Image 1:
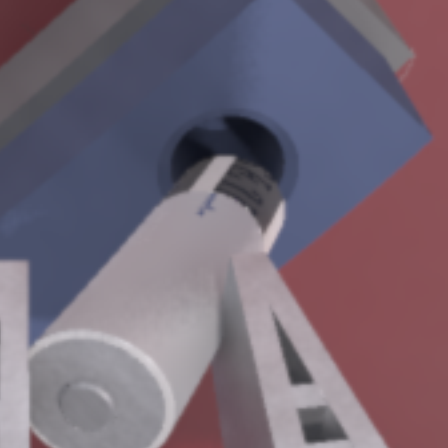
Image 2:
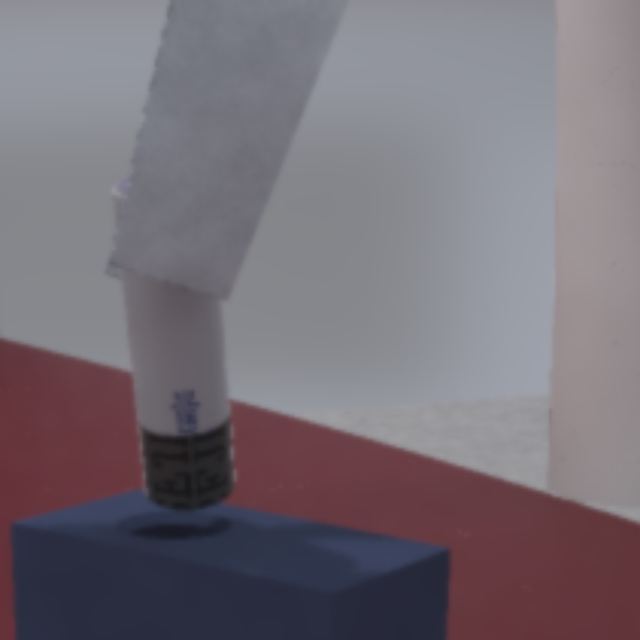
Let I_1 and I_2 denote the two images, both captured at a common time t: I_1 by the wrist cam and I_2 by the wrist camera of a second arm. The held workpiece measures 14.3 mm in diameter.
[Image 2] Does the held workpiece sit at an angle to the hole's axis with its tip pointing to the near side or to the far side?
Far side
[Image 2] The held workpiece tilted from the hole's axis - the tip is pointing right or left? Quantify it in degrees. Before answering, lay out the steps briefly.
Tip at (190, 489)
30 mm back along its center line: (174, 312)
If it were straight, that would be at (187, 298)
The difference has a component of 13.7 px left
At about 6.67 px/mm, that's 13.7 / 6.67 = 2.1 mm
Its back end leans asin(2.1 / 30) = 4° that way, so its tip points right
=> Right, 4°
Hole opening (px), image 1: (228, 171)
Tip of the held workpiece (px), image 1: (228, 207)
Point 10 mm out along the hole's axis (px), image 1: (232, 205)
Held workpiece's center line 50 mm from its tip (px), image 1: (91, 402)
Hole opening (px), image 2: (174, 524)
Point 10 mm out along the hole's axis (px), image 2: (173, 462)
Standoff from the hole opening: 5.6 mm
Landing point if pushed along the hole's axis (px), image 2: (190, 524)
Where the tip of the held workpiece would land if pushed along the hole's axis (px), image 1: (226, 188)
